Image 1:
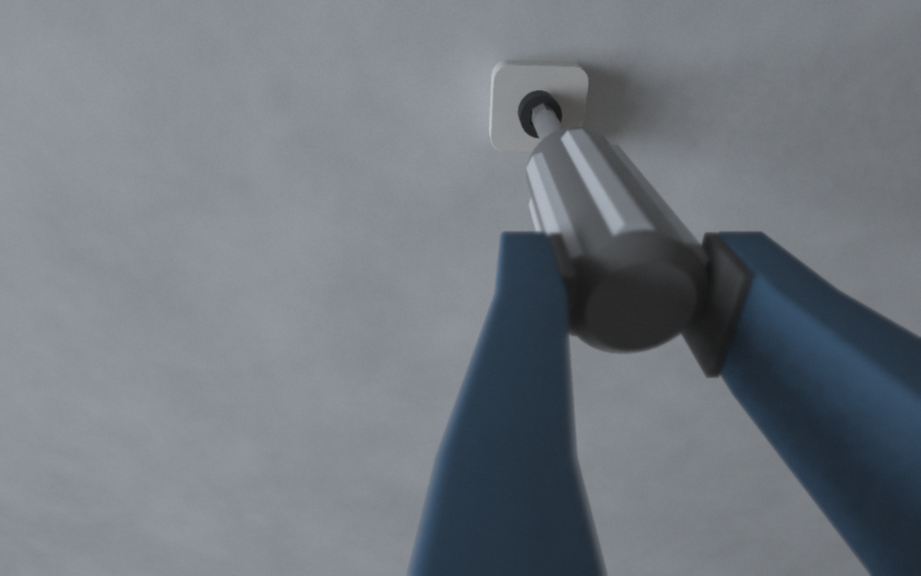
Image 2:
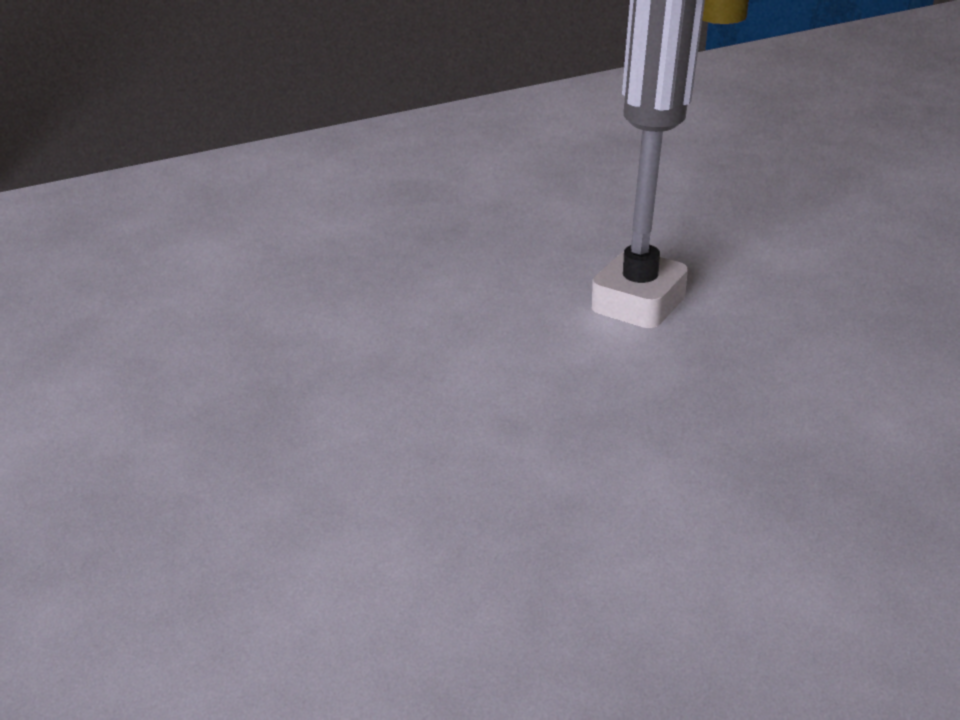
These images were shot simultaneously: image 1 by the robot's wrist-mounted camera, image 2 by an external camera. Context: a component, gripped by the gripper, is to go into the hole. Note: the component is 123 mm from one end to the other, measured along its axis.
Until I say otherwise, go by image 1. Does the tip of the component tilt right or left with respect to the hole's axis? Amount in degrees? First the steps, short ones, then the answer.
Tip at (541, 114)
50 mm back along its center line: (564, 160)
If it were straight, that would be at (563, 153)
The difference has a component of 2.2 px right
At about 3.58 px/mm, that's 2.2 / 3.58 = 0.6 mm
Its tail end leans asin(0.6 / 50) = 1° that way, so its tip points left
Answer: 1 deg left
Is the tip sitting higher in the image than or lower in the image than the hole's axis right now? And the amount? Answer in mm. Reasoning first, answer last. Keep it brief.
Tip at (541, 114), hole at (541, 117)
Gap along the axis ≈ 0.3 mm
Pushed straight in, it lands at (541, 114)
Its miss has a component of 3.4 px toward the top of the picture
Scale that way ≈ 2.85 px/mm
Offset = 3.4 / 2.85 = 1.2 mm
Answer: 1.2 mm higher
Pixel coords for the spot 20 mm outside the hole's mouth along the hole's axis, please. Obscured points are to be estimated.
(548, 131)
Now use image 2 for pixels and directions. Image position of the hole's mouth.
(641, 252)
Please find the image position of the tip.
(639, 250)
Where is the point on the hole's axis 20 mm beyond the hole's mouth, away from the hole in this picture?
(644, 208)
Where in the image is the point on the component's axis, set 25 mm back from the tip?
(645, 196)
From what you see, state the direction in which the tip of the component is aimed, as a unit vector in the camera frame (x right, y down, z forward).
[0.01, 0.81, 0.59]
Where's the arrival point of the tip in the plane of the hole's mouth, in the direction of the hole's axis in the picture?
(639, 251)
